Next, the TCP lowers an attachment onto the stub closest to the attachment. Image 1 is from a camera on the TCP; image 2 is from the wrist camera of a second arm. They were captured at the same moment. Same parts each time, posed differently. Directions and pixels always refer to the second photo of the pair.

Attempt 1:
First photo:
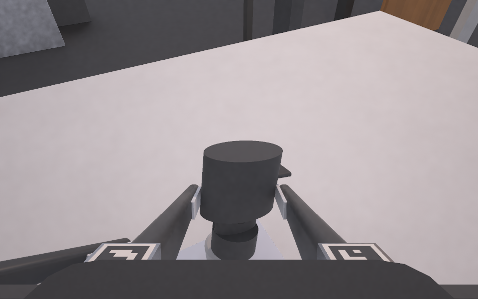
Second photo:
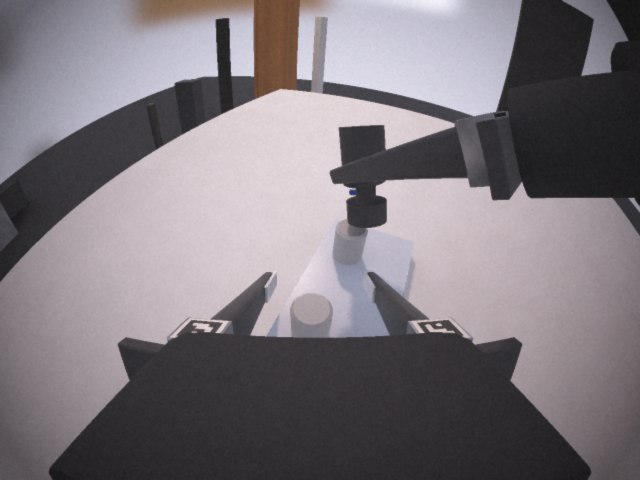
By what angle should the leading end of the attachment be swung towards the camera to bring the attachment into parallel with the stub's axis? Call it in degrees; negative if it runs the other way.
-17.4

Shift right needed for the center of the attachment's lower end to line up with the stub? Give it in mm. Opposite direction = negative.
-10.1
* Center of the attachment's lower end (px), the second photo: [367, 220]
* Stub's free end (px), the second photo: [352, 227]
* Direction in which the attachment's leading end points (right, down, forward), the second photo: [0.09, 0.91, 0.40]
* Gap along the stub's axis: 7.1 mm

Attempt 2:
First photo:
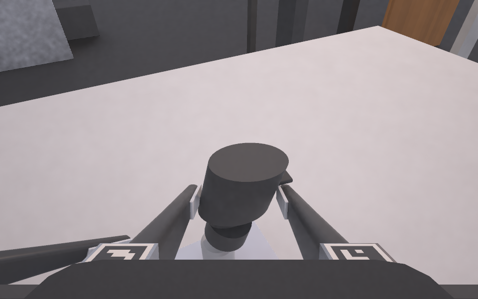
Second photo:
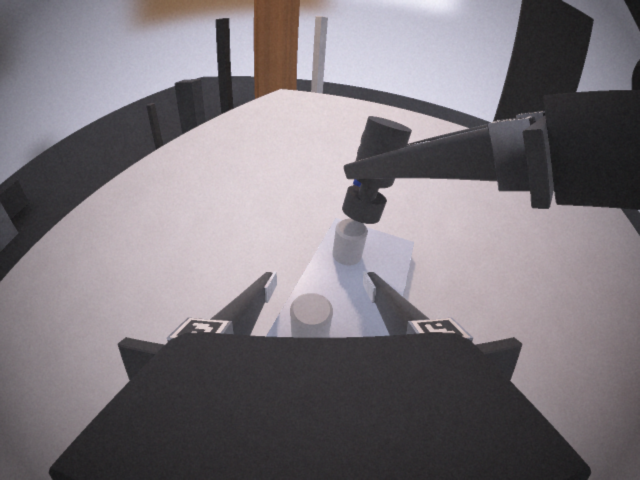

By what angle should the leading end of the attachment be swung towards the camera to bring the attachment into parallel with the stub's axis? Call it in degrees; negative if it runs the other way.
-11.1

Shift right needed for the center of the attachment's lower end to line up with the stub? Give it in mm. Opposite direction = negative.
-4.6
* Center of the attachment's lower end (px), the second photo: [361, 213]
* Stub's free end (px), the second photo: [352, 227]
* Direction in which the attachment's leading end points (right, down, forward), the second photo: [-0.22, 0.81, 0.55]
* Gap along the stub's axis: 11.2 mm

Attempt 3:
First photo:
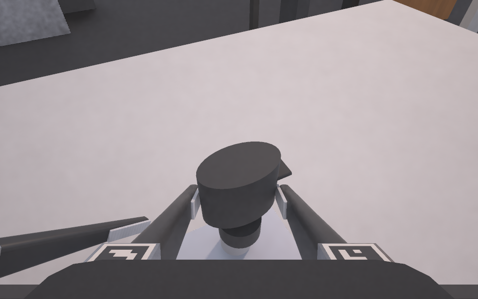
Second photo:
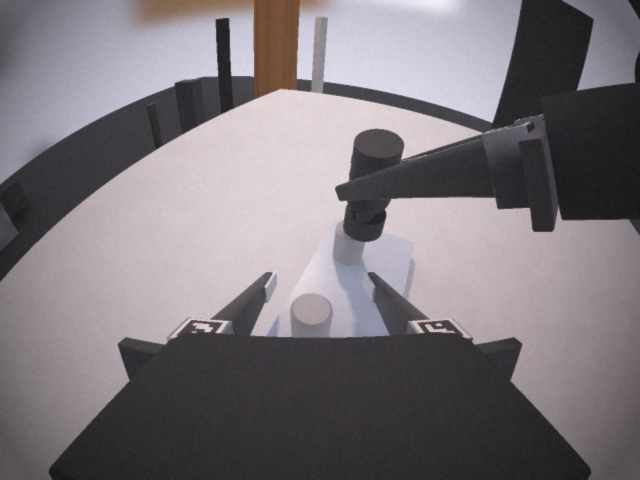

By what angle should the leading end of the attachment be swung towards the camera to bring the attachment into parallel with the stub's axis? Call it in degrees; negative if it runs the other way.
0.0

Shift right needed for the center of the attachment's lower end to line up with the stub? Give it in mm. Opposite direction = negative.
-7.9
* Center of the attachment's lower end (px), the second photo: [362, 228]
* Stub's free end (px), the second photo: [352, 227]
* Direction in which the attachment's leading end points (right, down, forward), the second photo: [-0.06, 0.72, 0.69]
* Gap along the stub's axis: 2.6 mm

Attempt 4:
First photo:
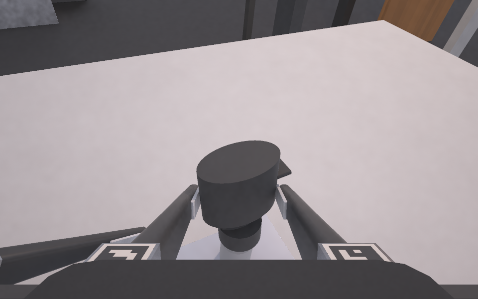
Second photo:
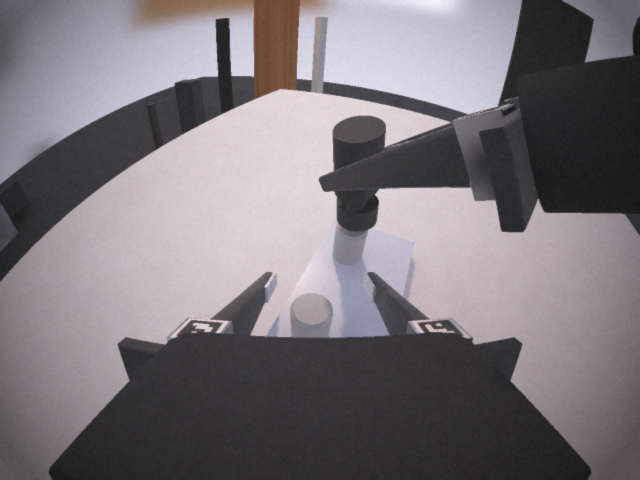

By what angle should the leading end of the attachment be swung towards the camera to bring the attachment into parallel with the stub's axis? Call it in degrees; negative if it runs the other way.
+1.6

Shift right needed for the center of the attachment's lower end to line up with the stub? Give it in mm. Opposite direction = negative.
-2.2
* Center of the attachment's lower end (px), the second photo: [356, 218]
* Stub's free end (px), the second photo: [352, 227]
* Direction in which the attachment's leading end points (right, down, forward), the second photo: [0.05, 0.72, 0.69]
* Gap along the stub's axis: 10.2 mm

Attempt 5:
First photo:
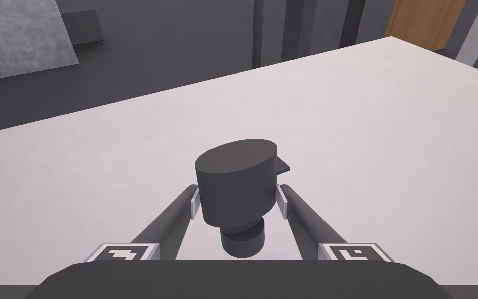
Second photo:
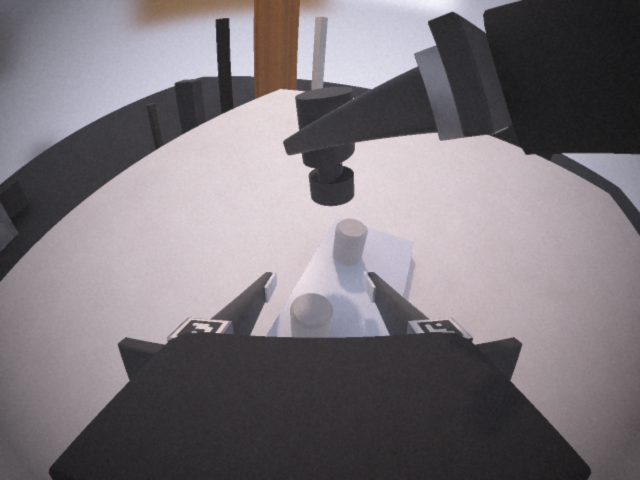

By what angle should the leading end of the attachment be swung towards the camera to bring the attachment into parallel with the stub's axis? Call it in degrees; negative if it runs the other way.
-3.5

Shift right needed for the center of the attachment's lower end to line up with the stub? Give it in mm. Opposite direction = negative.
+17.2
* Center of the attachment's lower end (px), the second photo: [332, 195]
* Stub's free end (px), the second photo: [352, 227]
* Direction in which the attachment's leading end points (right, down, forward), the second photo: [0.08, 0.78, 0.62]
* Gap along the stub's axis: 29.0 mm
